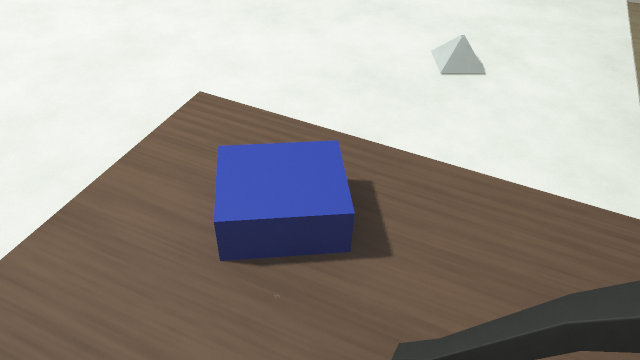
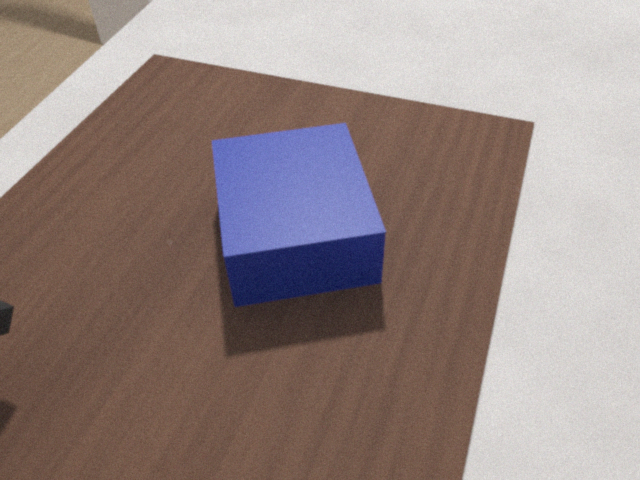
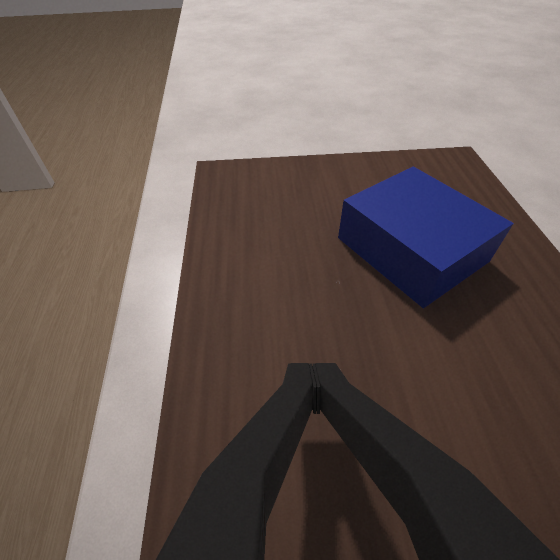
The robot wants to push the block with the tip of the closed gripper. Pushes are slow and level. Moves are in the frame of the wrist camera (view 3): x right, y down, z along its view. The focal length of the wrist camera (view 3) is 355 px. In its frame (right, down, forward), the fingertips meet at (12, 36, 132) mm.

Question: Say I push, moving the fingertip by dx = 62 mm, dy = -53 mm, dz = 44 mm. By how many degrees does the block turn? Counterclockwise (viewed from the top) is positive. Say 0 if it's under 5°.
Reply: 18

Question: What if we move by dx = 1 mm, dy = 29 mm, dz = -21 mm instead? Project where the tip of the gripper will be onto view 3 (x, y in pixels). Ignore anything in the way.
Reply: (322, 485)

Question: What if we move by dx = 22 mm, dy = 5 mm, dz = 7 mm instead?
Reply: (367, 383)

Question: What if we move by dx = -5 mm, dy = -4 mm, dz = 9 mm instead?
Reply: (298, 360)

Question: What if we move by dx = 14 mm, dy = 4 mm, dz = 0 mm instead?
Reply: (349, 385)

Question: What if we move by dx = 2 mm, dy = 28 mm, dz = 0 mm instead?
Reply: (316, 449)

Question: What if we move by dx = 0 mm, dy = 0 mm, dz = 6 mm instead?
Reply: (310, 371)
